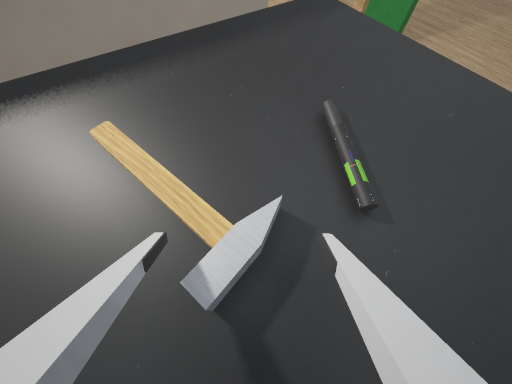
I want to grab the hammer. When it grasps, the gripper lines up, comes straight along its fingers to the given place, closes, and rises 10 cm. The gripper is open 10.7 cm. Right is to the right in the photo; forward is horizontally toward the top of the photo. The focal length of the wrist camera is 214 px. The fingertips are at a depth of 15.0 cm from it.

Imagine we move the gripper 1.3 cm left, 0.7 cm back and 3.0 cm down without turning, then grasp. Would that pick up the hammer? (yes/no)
yes

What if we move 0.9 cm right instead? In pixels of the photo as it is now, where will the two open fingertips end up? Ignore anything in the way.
(180, 236) and (332, 237)

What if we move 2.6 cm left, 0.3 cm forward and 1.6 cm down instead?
(142, 239) and (280, 240)

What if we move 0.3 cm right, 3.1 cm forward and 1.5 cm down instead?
(184, 205) and (312, 206)
